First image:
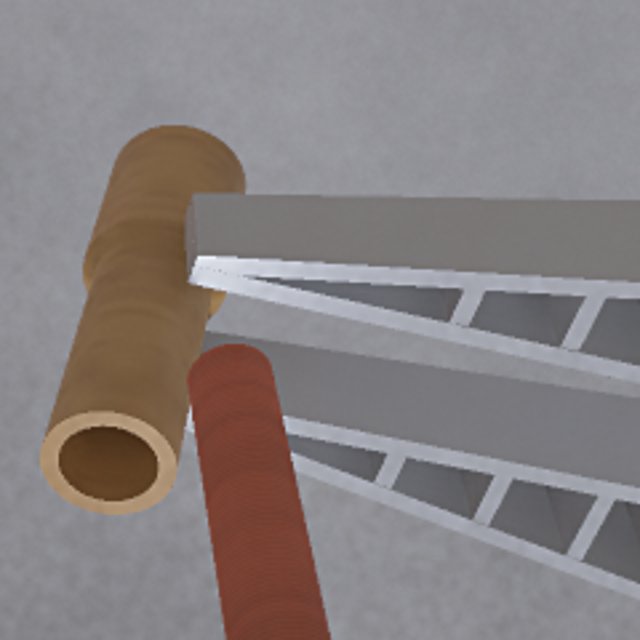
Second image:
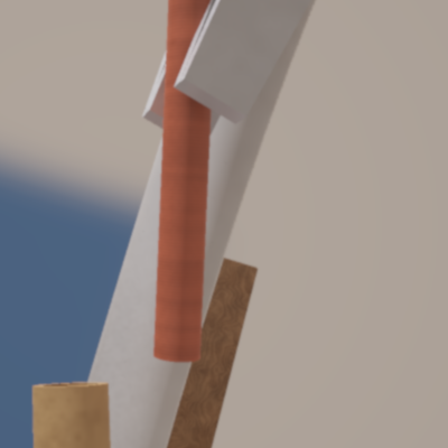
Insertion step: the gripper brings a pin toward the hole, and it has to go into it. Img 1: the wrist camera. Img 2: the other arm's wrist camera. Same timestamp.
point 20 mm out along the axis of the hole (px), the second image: (67,269)
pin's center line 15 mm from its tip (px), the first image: (251,495)

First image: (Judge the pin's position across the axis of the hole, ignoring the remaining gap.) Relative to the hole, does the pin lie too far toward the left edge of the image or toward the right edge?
It lies too far toward the right edge.

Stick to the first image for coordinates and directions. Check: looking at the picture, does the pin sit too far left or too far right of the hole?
Too far right
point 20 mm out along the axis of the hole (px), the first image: (67,627)

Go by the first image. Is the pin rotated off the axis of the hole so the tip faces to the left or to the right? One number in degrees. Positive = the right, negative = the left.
-13

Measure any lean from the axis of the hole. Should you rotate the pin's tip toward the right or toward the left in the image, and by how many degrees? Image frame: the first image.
Toward the right, 13°
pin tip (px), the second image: (176,356)
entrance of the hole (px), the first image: (108,464)
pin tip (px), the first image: (230,377)

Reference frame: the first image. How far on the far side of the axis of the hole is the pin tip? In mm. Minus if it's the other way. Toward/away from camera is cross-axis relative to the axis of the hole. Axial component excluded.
-17.0
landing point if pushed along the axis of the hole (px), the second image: (178,382)
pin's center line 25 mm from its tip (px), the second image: (183,205)
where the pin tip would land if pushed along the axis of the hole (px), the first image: (235,347)
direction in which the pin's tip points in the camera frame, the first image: [-0.22, -0.49, 0.85]
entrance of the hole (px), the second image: (70,384)

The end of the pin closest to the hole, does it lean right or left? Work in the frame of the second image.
It leans left.
